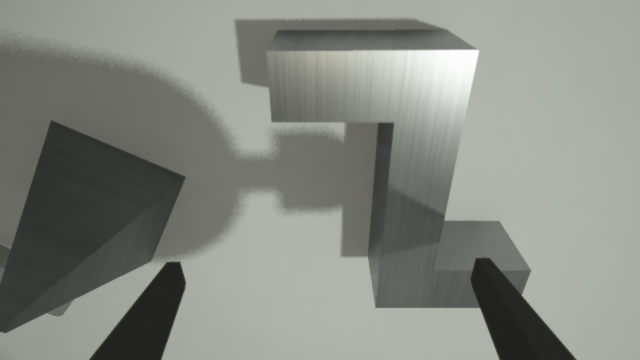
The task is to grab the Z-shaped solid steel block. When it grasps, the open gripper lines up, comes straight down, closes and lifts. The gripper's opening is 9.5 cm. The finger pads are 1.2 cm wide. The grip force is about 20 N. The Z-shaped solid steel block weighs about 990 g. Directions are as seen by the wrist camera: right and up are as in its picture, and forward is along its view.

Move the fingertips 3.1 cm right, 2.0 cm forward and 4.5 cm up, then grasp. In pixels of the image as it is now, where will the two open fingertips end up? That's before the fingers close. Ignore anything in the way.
(283, 141) and (535, 137)

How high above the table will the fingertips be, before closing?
1.1 cm

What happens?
It's held firmly, and lifts cleanly.

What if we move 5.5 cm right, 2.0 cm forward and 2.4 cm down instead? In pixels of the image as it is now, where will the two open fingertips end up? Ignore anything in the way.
(347, 321) and (598, 319)

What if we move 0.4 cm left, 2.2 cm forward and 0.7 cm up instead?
(193, 240) and (439, 237)

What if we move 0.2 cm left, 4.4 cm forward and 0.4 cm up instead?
(213, 240) and (428, 237)
